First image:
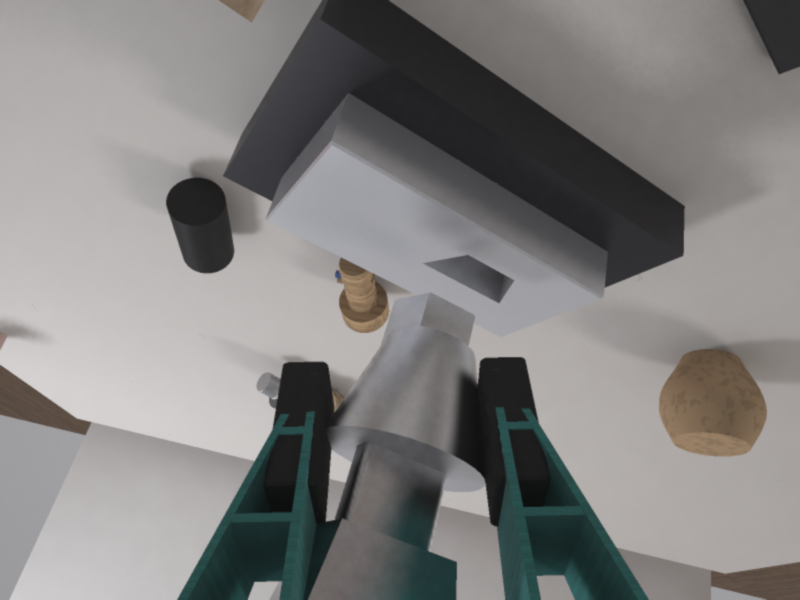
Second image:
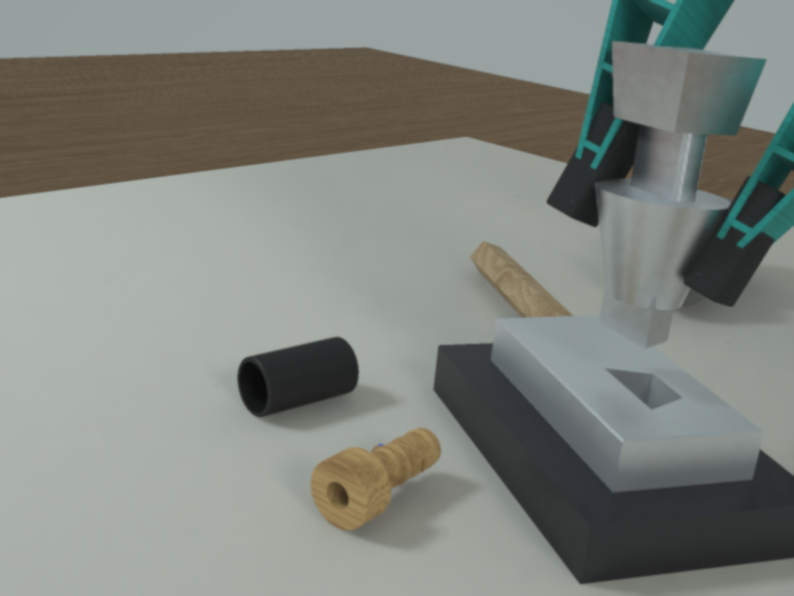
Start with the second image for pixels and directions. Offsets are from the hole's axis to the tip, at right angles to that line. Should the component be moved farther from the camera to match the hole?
No
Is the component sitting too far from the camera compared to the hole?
Yes
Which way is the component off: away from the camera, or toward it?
away
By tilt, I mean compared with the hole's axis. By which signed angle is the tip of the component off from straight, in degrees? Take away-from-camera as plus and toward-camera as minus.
-3°
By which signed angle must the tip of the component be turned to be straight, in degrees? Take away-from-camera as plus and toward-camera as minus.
+3°
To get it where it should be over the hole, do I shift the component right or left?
right
